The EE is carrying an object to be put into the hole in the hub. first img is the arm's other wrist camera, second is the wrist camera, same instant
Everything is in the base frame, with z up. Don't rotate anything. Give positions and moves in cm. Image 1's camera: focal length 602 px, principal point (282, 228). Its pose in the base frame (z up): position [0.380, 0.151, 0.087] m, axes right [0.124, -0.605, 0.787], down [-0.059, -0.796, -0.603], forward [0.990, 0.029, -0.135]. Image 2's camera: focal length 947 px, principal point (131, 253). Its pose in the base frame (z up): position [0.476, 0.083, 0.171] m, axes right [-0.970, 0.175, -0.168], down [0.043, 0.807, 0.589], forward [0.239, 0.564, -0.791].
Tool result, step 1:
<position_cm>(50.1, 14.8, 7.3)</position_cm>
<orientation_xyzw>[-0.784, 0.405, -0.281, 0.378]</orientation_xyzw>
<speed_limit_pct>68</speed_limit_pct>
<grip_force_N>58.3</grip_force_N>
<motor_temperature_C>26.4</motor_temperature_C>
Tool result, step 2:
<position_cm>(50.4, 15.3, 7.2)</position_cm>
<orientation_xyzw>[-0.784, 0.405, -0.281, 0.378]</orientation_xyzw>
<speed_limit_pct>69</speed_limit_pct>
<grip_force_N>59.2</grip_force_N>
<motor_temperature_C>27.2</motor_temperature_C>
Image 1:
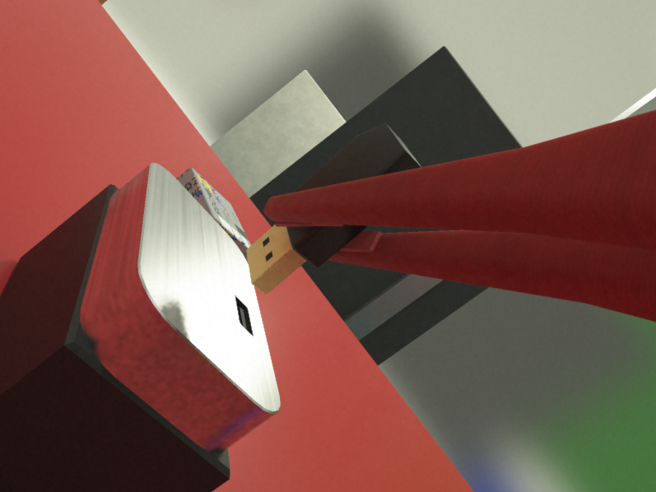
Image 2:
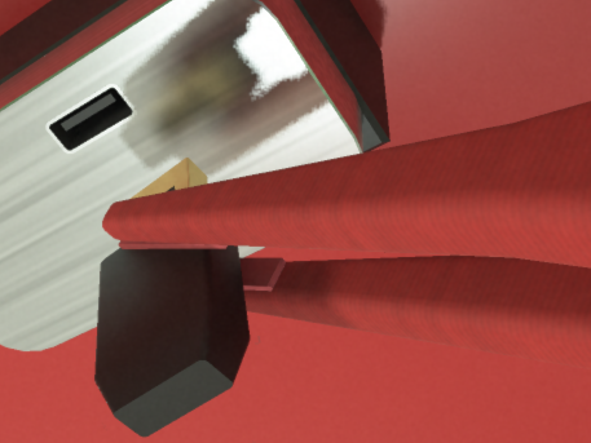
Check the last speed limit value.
69%
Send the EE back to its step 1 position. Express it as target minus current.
(-0.3, -0.5, 0.1)
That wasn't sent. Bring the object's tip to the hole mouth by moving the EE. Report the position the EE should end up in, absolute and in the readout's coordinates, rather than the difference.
(51.6, 14.7, 6.1)
